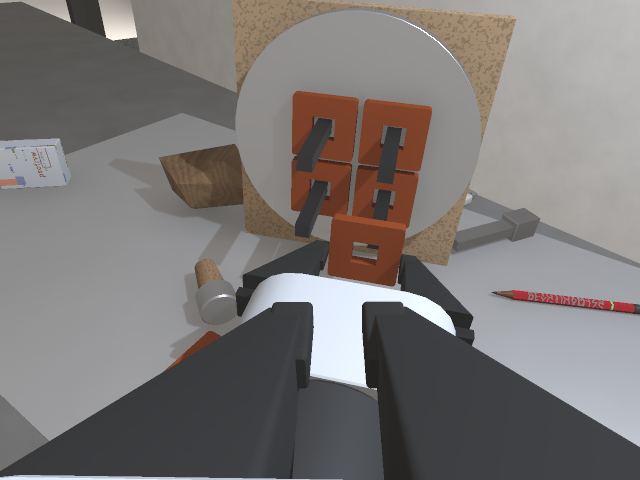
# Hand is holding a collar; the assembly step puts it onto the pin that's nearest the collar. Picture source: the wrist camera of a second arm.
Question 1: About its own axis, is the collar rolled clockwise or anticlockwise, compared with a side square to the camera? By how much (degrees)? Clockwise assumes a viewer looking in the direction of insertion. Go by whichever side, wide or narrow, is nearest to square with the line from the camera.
3° anticlockwise

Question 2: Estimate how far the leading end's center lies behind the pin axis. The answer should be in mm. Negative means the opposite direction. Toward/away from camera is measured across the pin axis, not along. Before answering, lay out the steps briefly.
Leading end at (365,247), pin at (375,243)
Gap along the axis ≈ 6.3 mm
Pushed straight on, it lands at (367,241)
Its miss has a component of 0.0 px toward the viewer
Scale that way ≈ 1.35 px/mm
Offset = 0.0 / 1.35 = 0.0 mm
=> 0.0

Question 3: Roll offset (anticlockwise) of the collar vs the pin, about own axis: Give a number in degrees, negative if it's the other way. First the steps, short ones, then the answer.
Across its leading end, its midline runs from (331,241) to (401,253)
Matched to the pin, that would run from (331,241) to (401,253)
So it's rolled about 0°
=> 0

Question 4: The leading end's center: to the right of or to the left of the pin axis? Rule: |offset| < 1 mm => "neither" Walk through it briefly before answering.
Leading end at (365,247), pin at (375,243)
Gap along the axis ≈ 6.3 mm
Pushed straight on, it lands at (367,241)
Its miss has a component of 8.5 px to the left
Scale that way ≈ 1.67 px/mm
Offset = 8.5 / 1.67 = 5.1 mm
=> left
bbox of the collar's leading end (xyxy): [329, 212, 406, 280]
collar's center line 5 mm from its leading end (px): (364,252)
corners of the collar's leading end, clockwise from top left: (333,212), (406,223), (395,280), (329,268)
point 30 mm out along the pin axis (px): (369,274)
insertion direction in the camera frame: [0.21, -0.57, 0.80]
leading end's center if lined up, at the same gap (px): (374,249)
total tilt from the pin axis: 0°
